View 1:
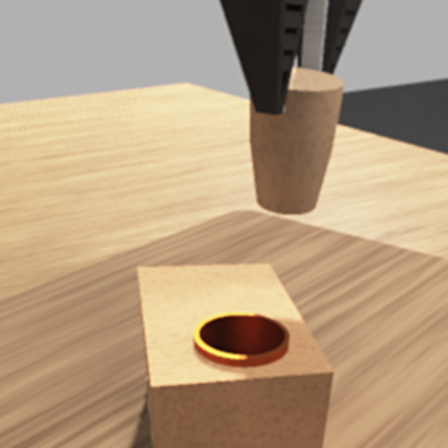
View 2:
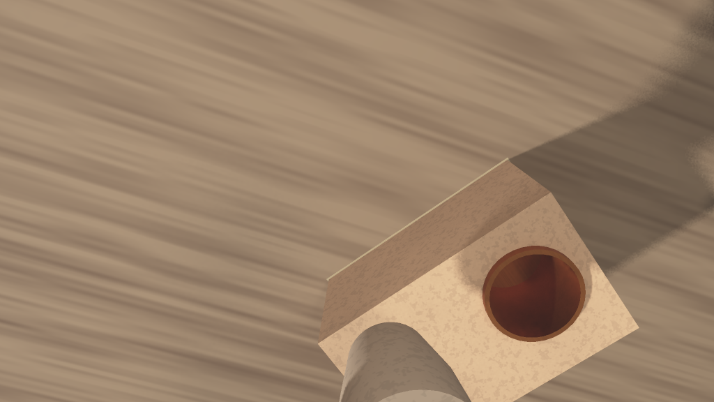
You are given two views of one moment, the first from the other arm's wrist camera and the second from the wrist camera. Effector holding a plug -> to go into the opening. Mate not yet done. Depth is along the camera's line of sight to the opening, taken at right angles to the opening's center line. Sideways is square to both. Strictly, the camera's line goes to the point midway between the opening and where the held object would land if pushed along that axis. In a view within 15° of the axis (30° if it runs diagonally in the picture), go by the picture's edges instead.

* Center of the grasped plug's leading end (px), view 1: [286, 202]
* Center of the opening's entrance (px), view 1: [242, 333]
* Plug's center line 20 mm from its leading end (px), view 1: [291, 140]
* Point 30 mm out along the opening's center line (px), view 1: [244, 237]
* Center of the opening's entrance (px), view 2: [534, 296]
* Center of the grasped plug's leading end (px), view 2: [388, 360]
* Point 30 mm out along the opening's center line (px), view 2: [571, 348]
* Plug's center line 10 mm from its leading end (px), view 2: [394, 381]
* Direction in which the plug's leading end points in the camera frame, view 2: [-0.08, -0.21, 0.97]
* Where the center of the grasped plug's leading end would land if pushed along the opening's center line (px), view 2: [385, 309]
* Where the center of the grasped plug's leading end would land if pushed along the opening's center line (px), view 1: [280, 280]

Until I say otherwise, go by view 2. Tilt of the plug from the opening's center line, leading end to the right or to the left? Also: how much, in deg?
6° left

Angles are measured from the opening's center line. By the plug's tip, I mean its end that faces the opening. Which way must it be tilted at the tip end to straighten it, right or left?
right

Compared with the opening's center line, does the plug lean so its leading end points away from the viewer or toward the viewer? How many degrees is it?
1° away

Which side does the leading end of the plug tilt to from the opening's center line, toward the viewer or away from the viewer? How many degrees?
1° away

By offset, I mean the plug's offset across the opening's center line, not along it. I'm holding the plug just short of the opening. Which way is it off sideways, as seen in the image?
Left.

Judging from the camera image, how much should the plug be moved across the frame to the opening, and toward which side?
43.1 mm toward the right

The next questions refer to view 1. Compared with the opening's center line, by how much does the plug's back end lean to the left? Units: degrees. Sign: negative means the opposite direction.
0

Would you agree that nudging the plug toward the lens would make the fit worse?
No

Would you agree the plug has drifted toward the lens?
No
